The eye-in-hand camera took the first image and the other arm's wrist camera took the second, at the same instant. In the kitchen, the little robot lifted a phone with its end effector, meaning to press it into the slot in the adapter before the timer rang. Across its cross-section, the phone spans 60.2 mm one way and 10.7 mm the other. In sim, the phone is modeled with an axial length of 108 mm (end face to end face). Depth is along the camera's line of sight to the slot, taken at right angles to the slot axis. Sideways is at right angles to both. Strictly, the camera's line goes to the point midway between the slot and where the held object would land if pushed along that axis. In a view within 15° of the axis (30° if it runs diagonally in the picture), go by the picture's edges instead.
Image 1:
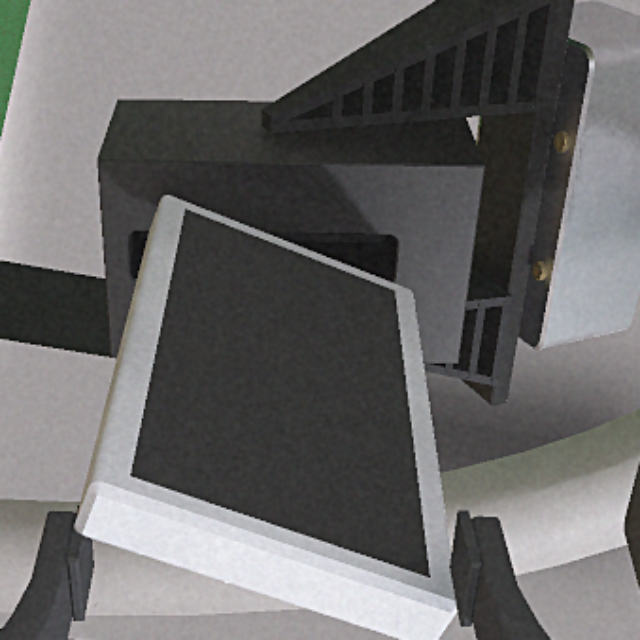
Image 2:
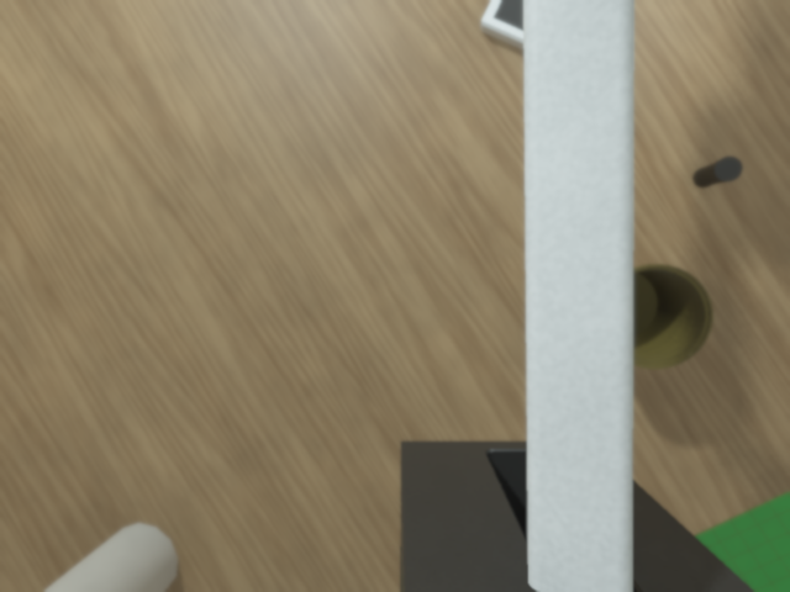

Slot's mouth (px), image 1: (262, 258)
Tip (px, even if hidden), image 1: (283, 261)
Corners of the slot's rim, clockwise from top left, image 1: (127, 231), (398, 235), (393, 285), (130, 280)
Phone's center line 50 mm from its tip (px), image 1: (278, 377)
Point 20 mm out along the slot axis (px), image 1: (261, 297)
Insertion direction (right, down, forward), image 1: [0.02, -0.61, 0.79]
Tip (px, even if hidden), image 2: (578, 490)
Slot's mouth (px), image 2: (551, 518)
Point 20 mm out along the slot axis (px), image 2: (554, 407)
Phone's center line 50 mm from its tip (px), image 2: (577, 185)
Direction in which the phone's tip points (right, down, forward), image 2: [0.02, 1.00, 0.05]
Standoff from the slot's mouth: 7.5 mm
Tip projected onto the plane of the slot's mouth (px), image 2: (577, 533)
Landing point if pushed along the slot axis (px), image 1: (282, 247)
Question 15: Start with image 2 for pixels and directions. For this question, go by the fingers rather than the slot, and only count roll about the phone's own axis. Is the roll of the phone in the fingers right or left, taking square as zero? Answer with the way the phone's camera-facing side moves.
Left
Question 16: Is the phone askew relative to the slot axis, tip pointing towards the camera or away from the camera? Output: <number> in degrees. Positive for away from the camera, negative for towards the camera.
-1
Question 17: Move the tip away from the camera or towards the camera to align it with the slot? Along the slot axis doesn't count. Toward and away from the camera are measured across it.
Away
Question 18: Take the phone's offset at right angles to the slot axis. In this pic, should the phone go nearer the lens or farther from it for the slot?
Farther
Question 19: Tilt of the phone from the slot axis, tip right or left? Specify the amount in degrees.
Right, 2 deg
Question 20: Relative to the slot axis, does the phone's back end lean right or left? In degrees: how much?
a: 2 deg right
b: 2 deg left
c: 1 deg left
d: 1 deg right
b
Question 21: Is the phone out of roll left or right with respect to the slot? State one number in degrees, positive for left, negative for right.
21
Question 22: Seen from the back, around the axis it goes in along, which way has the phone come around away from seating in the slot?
Clockwise
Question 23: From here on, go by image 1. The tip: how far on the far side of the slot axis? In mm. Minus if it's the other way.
-2.6
